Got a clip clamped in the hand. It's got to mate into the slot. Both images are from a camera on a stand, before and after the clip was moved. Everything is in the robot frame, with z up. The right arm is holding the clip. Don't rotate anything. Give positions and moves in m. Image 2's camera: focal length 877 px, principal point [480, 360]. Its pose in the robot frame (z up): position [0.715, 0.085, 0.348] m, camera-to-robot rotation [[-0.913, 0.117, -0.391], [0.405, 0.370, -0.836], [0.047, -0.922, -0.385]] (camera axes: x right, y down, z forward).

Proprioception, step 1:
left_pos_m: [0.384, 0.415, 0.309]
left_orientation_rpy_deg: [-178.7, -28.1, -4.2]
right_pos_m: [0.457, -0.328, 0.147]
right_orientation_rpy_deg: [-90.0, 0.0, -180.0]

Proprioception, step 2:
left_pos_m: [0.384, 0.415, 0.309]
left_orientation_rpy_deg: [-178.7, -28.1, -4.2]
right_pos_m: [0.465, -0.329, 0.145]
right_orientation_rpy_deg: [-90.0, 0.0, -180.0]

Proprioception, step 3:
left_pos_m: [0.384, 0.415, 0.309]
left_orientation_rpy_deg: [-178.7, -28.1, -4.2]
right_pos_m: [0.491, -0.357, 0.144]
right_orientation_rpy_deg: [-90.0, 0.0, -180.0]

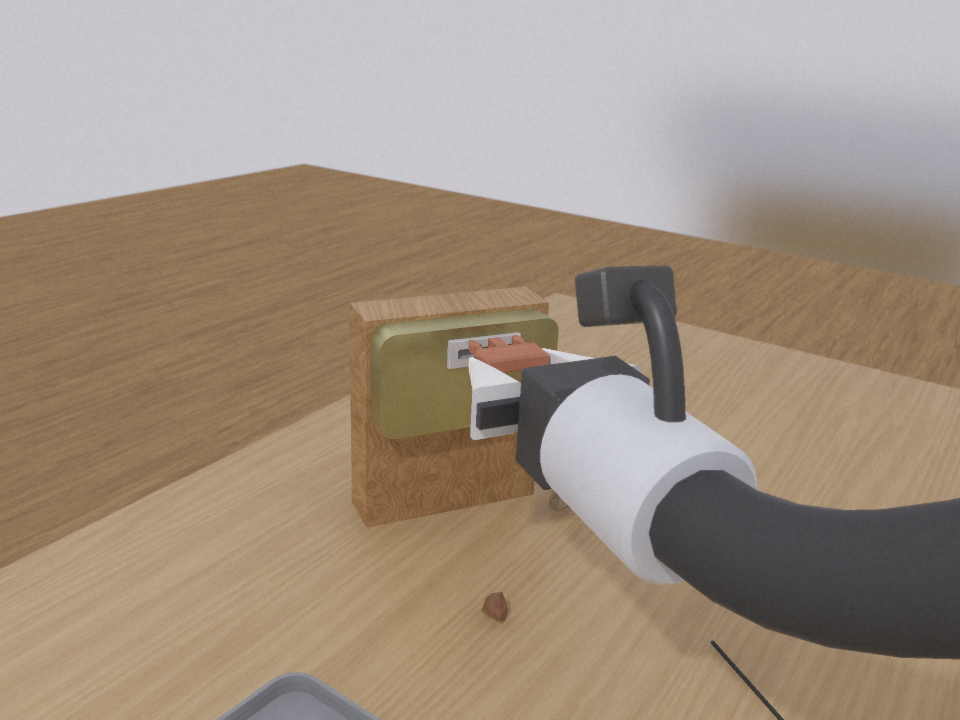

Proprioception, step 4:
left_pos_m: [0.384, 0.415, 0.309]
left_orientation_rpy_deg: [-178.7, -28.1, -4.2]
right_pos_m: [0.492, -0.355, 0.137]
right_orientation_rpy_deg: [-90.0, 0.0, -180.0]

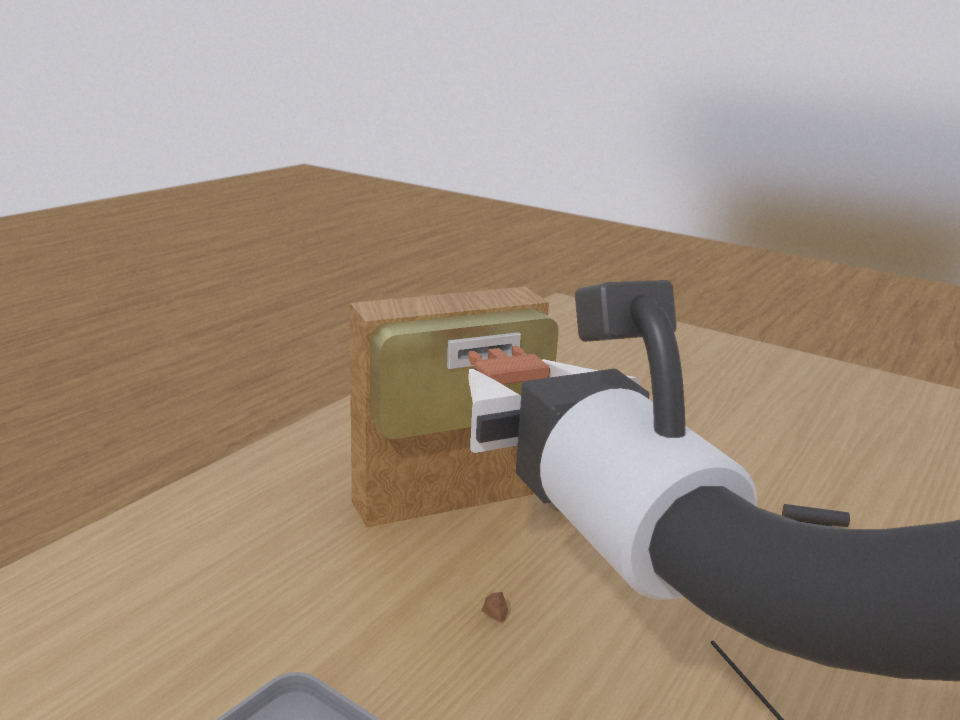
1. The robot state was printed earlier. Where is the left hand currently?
[0.384, 0.415, 0.309]
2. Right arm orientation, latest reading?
[-90.0, 0.0, -180.0]
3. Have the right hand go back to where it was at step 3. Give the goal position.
[0.491, -0.357, 0.144]
